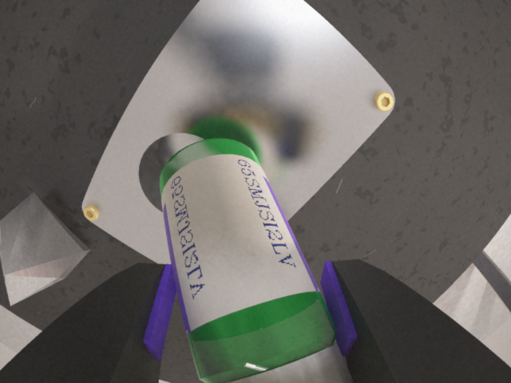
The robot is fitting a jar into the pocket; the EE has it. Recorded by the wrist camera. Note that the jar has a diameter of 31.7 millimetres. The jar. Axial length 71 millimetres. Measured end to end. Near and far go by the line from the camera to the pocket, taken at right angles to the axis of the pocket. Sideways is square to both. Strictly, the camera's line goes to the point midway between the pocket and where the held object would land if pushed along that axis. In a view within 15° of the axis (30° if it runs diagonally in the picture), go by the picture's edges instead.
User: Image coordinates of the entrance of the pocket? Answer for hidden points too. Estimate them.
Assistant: (183, 179)
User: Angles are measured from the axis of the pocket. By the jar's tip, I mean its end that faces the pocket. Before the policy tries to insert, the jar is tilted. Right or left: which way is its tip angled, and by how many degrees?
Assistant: Left, 25 degrees
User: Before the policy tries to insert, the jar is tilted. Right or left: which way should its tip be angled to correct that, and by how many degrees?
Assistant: Right, 25 degrees
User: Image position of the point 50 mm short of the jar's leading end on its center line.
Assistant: (260, 333)
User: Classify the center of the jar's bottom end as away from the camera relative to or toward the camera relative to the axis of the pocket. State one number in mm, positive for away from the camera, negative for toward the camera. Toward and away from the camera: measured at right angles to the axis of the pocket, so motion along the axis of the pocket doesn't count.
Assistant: -8.8
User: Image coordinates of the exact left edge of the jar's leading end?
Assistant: (166, 170)
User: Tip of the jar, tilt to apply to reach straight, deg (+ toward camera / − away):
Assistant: -14°
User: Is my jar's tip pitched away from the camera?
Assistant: No.
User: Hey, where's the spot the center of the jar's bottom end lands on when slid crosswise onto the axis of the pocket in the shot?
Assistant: (179, 188)
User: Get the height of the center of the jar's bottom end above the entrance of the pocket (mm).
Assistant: 6.7 mm
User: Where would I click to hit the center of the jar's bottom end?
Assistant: (209, 174)
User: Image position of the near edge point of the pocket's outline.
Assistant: (199, 137)
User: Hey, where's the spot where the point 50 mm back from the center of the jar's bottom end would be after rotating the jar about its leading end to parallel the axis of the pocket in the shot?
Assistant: (174, 303)
